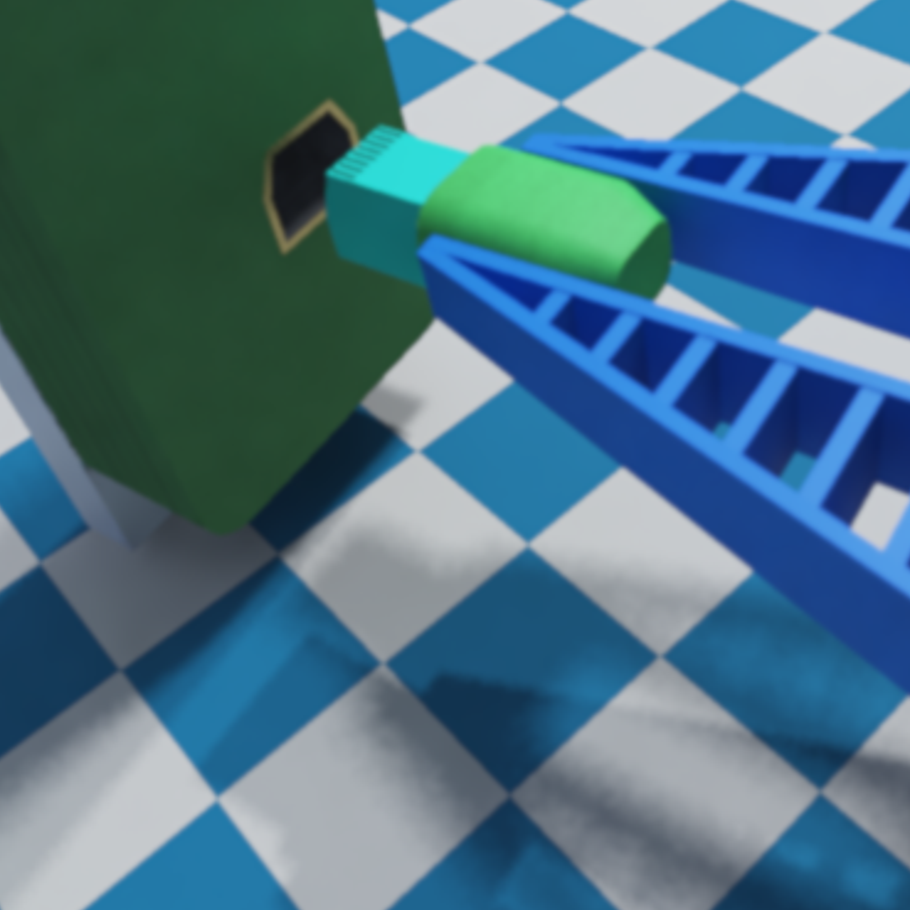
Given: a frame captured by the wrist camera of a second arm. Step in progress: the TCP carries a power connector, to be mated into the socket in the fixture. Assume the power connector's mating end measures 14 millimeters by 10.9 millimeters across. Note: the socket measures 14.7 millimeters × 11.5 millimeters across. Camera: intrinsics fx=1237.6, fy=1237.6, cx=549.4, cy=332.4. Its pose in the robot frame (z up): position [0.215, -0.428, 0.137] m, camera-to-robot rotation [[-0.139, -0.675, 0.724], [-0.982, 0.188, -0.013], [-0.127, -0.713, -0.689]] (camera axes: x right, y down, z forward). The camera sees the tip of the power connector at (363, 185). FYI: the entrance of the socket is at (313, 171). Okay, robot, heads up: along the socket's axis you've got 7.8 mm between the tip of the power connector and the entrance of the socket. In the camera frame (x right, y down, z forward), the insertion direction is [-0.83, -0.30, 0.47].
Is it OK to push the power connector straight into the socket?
Yes. It's lined up and straight, so slide it straight in.
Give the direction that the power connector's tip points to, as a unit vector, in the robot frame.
[0.66, 0.76, 0.00]
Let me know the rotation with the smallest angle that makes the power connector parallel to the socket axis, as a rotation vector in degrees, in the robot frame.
[0, 0, 0]
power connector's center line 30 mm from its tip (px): (575, 254)
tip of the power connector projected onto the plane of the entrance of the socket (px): (314, 170)
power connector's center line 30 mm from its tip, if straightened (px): (575, 254)
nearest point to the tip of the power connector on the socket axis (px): (361, 187)
